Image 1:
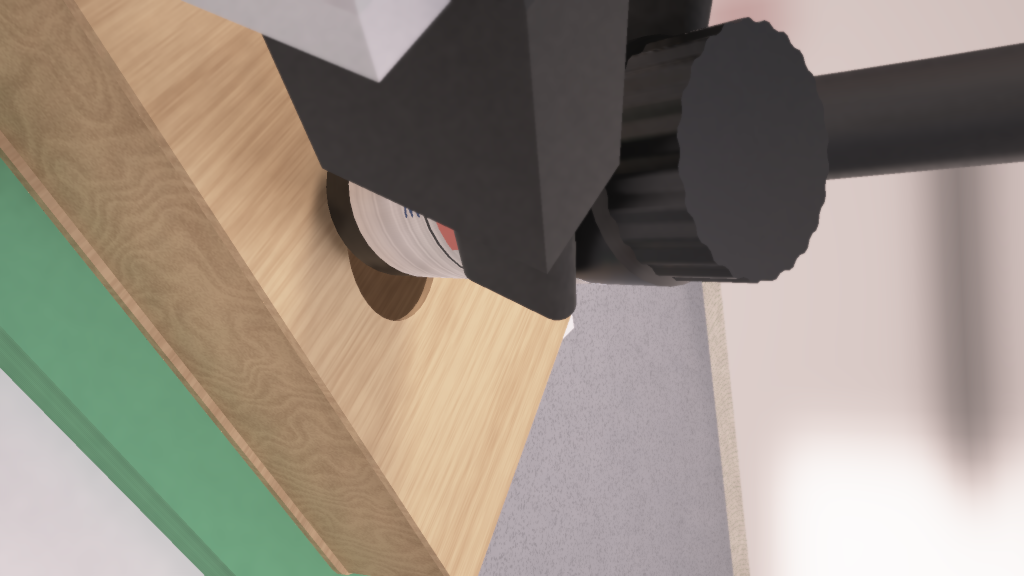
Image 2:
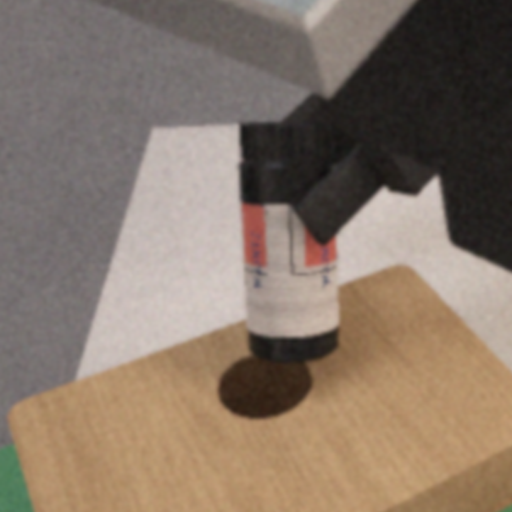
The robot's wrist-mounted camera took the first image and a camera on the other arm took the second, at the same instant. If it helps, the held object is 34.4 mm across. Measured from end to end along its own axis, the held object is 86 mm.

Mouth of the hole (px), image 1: [395, 240]
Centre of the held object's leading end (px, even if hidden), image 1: [398, 192]
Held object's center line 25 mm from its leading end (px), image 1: [470, 184]
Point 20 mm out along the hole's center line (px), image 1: [474, 234]
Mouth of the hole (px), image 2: [265, 383]
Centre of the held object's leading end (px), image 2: [294, 350]
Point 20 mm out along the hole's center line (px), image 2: [258, 346]
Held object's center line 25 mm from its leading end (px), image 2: [291, 287]
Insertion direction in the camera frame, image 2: [-0.02, 0.76, 0.65]
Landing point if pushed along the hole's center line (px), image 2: [296, 365]
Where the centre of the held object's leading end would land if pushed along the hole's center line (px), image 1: [364, 195]
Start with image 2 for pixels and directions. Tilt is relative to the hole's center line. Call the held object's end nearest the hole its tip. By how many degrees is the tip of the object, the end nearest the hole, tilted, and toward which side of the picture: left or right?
6.8° to the left
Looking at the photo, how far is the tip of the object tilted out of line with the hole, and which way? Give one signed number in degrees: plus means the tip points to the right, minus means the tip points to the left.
-6.8°
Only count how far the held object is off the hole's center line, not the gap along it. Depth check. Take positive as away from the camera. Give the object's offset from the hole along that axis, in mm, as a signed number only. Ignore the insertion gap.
+6
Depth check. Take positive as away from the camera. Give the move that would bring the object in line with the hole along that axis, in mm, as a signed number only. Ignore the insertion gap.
-6
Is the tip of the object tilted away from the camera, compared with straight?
No
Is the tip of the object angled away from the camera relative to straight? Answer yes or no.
no
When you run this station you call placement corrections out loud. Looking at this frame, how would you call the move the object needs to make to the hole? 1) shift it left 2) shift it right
1
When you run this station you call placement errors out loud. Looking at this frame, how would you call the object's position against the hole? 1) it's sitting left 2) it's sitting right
2
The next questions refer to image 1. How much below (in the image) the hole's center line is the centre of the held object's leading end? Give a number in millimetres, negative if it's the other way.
-10
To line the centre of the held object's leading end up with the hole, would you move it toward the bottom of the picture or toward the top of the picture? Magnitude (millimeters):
10 mm down
